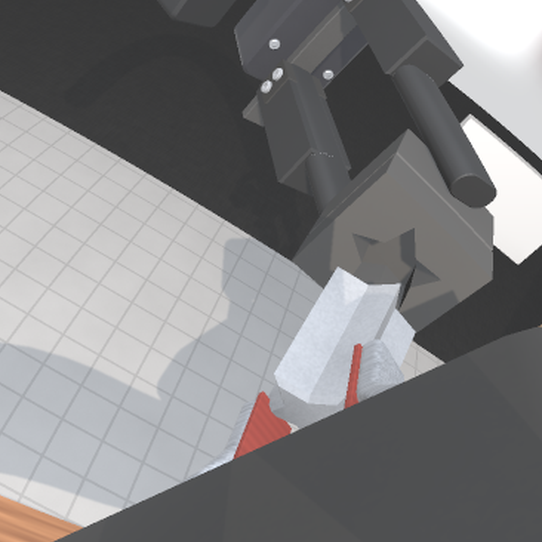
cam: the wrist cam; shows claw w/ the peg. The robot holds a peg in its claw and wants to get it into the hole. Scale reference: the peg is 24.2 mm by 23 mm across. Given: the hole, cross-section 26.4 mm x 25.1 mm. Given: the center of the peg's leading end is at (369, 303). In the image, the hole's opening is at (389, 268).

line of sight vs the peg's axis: 49°
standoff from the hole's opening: 19.0 mm
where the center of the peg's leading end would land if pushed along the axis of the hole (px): (383, 265)
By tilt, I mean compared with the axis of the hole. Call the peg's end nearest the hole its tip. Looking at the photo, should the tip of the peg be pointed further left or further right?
It should be pointed further left.
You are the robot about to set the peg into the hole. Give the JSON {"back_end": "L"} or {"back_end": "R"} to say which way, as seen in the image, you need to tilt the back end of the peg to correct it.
{"back_end": "R"}
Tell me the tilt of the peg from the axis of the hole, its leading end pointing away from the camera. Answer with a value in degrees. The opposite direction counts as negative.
-15
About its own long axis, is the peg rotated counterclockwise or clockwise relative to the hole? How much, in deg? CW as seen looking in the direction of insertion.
15° clockwise
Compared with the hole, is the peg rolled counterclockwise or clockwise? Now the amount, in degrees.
15° clockwise
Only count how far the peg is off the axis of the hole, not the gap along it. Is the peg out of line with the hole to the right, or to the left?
left
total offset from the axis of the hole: 1.9 mm
